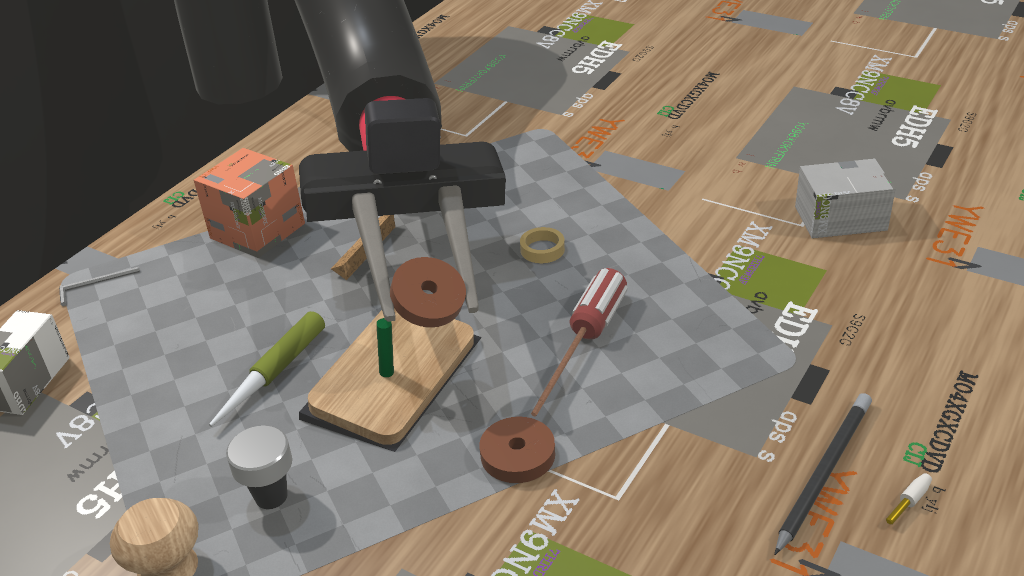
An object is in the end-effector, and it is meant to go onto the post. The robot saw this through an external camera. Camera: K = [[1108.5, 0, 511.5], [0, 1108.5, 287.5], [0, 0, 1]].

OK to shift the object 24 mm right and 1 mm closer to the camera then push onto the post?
No. That move goes the wrong way. Swing the object's tail end 10° left and 14° farther from the camera, pivoting on its leading end. Move the object 24 mm left and 1 mm closer to the camera. Then guide it straight on.
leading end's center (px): (426, 296)
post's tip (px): (384, 323)
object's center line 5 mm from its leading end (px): (428, 291)
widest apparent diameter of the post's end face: 15 px
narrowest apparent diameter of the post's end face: 10 px
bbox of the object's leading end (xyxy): [389, 266, 462, 327]
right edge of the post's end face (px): (391, 322)
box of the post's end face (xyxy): [376, 318, 391, 328]
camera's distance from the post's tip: 61.8 cm
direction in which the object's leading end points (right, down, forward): [-0.24, 0.57, 0.79]
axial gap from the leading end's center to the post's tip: 18 mm
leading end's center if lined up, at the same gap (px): (382, 299)
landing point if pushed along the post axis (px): (426, 320)
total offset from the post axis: 24 mm
